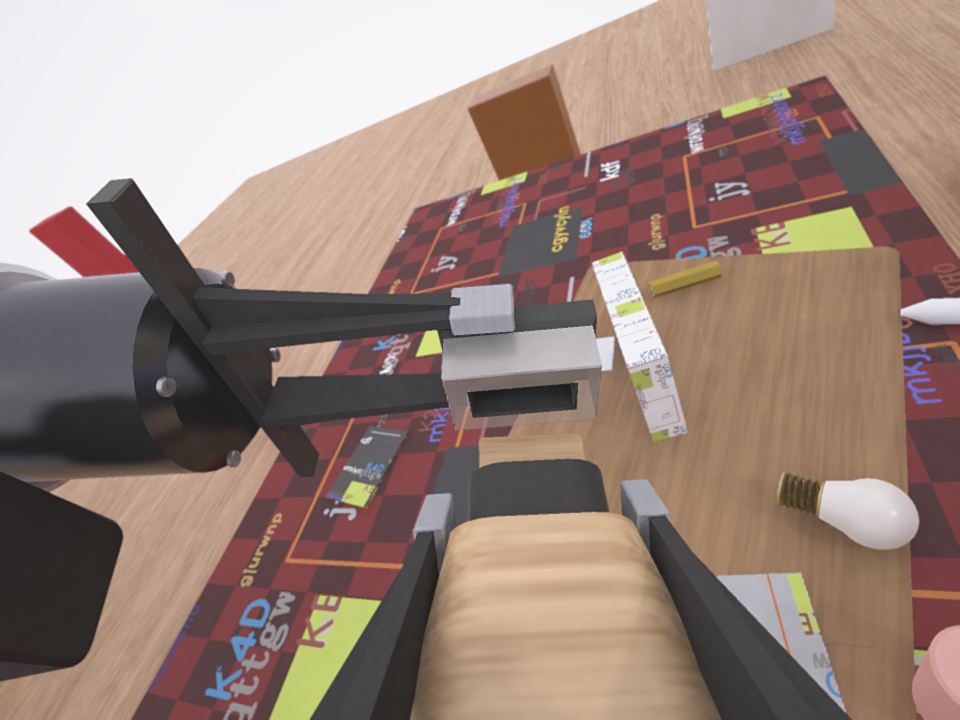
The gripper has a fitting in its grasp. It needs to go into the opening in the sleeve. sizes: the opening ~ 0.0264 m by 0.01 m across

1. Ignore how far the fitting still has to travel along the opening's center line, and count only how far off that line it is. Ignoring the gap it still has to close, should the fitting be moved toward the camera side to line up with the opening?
Yes
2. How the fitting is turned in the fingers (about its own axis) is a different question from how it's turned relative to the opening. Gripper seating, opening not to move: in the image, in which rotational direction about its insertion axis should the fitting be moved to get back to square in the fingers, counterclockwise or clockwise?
Counterclockwise
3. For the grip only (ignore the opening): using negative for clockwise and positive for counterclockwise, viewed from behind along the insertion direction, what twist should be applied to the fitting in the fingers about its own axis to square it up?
4°
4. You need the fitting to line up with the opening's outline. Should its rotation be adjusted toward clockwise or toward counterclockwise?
It should be adjusted toward counterclockwise.
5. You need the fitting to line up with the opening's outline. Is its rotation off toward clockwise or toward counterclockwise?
It's off toward clockwise.
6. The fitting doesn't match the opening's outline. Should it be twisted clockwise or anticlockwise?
anticlockwise
